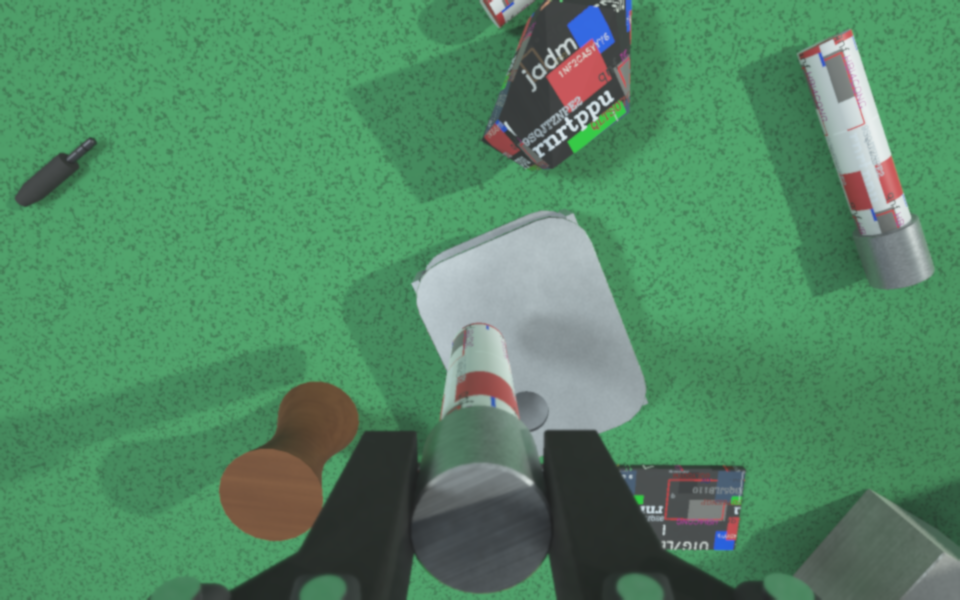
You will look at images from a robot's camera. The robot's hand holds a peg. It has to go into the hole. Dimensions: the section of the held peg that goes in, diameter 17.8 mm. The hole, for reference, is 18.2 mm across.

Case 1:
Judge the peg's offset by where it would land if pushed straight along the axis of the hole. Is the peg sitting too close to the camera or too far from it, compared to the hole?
Too close
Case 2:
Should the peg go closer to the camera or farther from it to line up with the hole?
Farther
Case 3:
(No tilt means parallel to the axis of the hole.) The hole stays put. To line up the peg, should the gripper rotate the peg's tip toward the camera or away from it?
Rotate the tip 2.6° toward the camera.
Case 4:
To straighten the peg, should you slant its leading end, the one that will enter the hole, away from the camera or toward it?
toward
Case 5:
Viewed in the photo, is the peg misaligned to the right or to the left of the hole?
Left
